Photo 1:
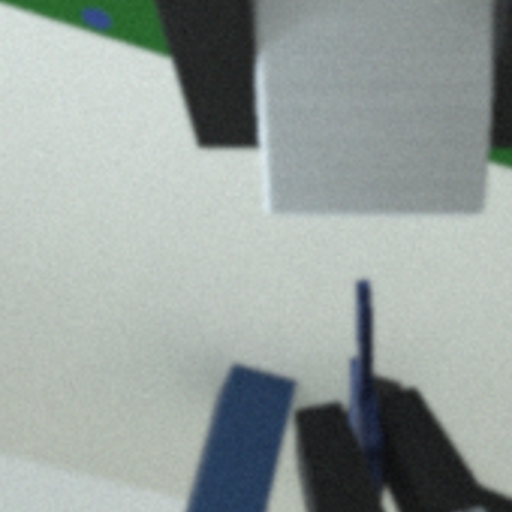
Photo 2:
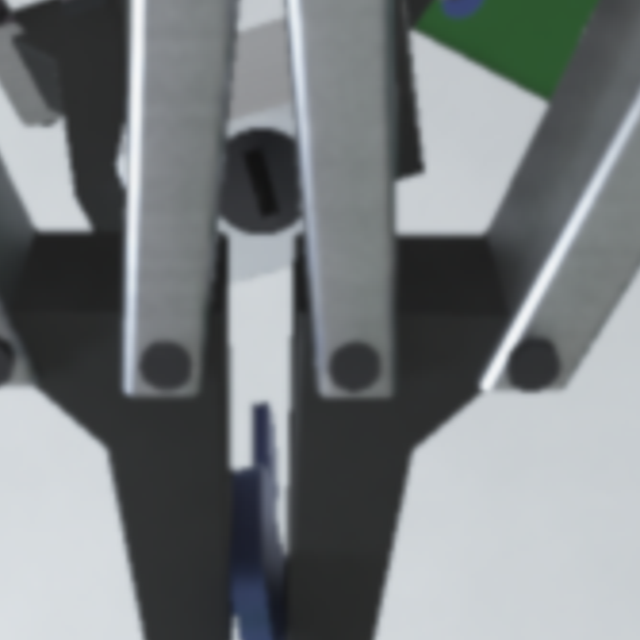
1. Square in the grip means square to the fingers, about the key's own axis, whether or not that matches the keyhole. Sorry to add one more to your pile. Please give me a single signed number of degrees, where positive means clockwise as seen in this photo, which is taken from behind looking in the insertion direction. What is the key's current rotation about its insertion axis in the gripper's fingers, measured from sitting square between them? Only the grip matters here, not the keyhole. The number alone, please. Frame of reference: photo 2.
-9.6
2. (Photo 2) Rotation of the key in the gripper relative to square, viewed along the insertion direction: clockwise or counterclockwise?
Counterclockwise
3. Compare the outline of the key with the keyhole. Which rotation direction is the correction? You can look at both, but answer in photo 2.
Counterclockwise
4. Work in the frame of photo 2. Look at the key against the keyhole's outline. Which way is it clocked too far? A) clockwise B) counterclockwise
A
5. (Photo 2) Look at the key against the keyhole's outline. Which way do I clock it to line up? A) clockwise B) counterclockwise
B
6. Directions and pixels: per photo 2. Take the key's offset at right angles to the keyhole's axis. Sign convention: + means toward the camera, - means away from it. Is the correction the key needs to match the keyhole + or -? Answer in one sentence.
The correction is +.
